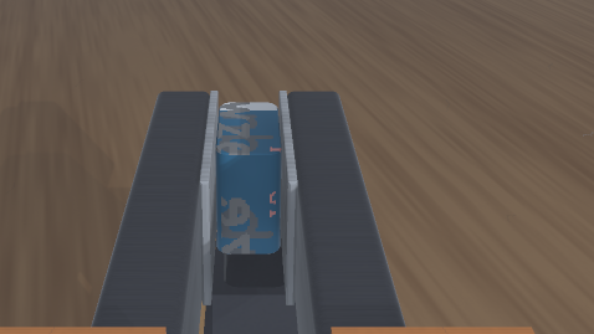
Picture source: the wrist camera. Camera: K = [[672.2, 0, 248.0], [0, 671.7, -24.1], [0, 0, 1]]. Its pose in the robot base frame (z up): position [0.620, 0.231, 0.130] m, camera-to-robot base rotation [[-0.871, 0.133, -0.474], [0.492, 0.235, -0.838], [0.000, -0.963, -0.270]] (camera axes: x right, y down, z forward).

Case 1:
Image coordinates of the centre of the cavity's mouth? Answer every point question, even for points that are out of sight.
(255, 250)
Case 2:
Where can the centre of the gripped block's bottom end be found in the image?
(248, 220)
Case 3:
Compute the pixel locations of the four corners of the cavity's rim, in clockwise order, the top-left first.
(226, 218), (284, 218), (289, 287), (222, 287)
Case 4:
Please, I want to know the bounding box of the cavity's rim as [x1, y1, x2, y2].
[222, 218, 289, 287]
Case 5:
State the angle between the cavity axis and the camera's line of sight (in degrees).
52°
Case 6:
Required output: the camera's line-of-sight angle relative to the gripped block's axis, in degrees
54°
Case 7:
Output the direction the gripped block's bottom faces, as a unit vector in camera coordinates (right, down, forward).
[0.00, 0.96, 0.27]
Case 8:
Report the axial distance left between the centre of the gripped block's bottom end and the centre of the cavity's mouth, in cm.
0.83 cm
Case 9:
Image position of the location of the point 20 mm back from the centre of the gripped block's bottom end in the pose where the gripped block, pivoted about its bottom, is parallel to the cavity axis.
(248, 130)
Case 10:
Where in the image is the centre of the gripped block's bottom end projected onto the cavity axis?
(255, 215)
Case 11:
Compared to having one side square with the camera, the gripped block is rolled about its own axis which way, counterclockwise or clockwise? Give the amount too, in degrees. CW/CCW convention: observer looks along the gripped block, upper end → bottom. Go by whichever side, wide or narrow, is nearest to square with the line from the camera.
0°
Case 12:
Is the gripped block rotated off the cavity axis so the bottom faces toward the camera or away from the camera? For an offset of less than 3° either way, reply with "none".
none
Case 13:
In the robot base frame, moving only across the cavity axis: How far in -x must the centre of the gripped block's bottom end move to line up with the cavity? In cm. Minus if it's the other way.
+0.22
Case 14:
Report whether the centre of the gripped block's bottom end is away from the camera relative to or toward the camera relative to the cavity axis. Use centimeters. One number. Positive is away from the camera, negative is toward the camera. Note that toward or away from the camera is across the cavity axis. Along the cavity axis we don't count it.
-0.18
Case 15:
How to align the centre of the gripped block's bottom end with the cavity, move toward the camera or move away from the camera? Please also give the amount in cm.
Away, 0.18 cm
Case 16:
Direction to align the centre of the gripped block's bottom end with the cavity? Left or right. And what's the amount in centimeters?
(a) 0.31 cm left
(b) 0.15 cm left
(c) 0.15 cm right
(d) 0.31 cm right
c
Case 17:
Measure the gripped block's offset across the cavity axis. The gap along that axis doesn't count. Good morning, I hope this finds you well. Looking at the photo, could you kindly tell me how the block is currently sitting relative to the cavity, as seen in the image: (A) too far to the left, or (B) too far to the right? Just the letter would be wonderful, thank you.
A
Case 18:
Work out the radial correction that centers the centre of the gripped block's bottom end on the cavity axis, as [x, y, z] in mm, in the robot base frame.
[-2.2, -0.8, 0.0]
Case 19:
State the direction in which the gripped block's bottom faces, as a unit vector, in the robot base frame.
[0.00, 0.00, -1.00]
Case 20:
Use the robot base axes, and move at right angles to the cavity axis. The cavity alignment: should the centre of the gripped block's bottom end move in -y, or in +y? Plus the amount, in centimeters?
-y, 0.08 cm
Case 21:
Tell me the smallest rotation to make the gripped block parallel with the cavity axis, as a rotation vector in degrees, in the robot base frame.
[0, 0, 0]
